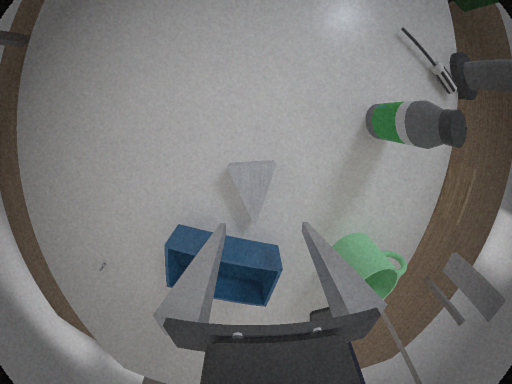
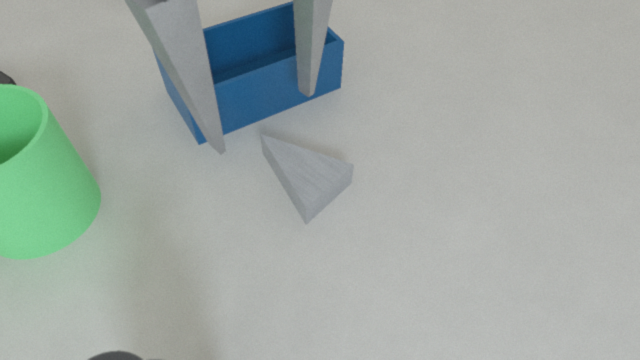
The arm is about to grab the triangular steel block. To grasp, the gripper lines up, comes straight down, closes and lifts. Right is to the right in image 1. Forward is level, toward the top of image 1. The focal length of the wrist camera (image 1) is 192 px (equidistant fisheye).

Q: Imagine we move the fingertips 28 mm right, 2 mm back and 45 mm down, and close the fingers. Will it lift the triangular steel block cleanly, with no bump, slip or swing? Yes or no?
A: No

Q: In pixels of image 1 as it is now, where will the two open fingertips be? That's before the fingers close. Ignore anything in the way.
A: [255, 209] and [316, 208]
